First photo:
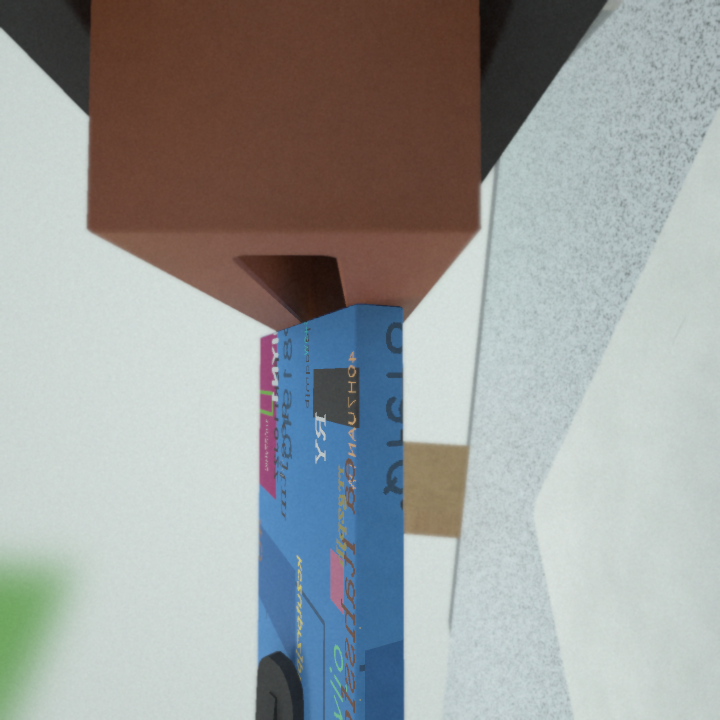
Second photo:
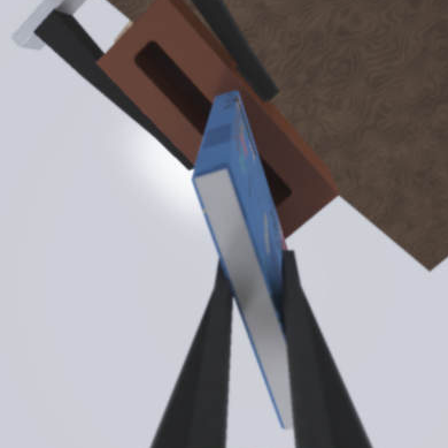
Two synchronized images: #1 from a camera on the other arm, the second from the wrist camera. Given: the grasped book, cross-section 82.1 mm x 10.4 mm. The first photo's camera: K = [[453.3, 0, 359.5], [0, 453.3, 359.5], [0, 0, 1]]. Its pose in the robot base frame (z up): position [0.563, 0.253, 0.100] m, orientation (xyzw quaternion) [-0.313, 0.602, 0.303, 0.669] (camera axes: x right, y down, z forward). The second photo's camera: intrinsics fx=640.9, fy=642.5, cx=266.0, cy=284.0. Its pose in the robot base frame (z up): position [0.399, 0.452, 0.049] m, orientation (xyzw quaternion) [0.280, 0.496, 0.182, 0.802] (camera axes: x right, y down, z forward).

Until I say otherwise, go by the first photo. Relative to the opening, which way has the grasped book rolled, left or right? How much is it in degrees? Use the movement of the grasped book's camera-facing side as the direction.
25 degrees right

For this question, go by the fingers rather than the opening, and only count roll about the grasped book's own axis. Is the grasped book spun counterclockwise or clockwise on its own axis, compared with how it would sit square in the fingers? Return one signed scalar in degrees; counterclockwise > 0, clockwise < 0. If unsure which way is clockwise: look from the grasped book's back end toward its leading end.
16

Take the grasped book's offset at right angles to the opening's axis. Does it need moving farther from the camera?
No.

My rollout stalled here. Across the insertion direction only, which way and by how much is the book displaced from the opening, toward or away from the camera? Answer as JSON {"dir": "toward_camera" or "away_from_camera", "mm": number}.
{"dir": "away_from_camera", "mm": 29.7}

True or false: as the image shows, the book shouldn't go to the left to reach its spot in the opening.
True
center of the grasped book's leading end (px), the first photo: x=311, y=326
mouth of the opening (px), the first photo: x=317, y=309
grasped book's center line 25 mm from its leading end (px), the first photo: x=311, y=419
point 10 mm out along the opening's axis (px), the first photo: x=317, y=358
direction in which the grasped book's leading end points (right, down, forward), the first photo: [0.00, -1.00, 0.04]
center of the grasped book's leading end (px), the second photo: x=256, y=187
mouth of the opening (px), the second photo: x=216, y=129
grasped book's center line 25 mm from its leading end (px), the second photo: x=256, y=206
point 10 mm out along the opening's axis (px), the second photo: x=214, y=134
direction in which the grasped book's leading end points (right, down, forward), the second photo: [-0.02, -0.44, 0.90]
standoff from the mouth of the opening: 0.2 mm
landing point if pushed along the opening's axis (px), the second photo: x=256, y=187
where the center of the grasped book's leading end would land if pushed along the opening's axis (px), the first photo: x=311, y=325

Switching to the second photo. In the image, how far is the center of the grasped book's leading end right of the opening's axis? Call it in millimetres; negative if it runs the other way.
16.3

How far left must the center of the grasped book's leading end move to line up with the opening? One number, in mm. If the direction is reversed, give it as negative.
16.3

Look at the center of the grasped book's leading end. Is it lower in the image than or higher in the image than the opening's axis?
lower

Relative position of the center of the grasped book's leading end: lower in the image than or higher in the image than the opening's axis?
lower
